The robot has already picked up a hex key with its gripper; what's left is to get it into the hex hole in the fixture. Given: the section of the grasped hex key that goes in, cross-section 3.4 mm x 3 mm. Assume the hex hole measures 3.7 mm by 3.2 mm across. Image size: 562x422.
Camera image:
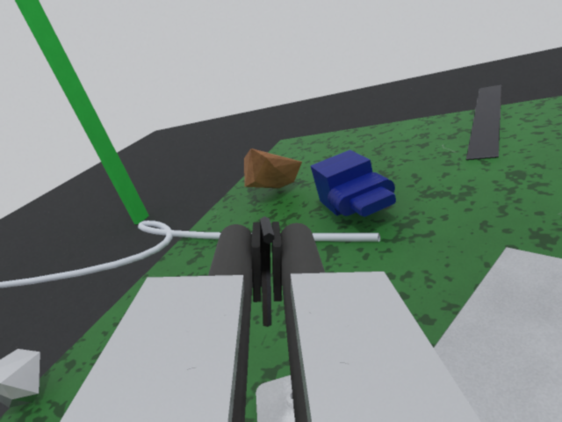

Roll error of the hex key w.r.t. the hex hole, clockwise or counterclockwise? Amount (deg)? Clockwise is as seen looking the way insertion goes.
Can't tell exactly from this view: somewhere between 14° clockwise and 15° counterclockwise. I'd look again from closer, or from another side.

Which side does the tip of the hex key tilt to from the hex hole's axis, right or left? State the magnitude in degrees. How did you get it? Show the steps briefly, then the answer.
Tip at (267, 324)
30 mm back along its center line: (265, 243)
If it were straight, that would be at (238, 254)
The difference has a component of 29.8 px right
At about 3.2 px/mm, that's 29.8 / 3.2 = 9.3 mm
Its tail end leans asin(9.3 / 30) = 18° that way, so its tip points left
=> 18° left

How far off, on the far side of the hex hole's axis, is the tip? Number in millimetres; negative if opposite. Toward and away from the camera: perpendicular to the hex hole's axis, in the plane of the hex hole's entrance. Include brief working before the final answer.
Tip at (267, 324), hex hole at (294, 395)
Gap along the axis ≈ 25.5 mm
Pushed straight in, it lands at (287, 374)
Its miss has a component of 21.8 px away from the camera
Scale that way ≈ 2.26 px/mm
Offset = 21.8 / 2.26 = 9.6 mm
=> 9.6

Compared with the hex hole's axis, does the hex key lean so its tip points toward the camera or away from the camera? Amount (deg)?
4° toward

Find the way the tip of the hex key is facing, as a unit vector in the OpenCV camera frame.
[0.01, 0.95, 0.31]

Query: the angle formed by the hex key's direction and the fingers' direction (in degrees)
90

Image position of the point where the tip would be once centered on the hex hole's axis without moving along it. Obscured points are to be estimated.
(273, 343)
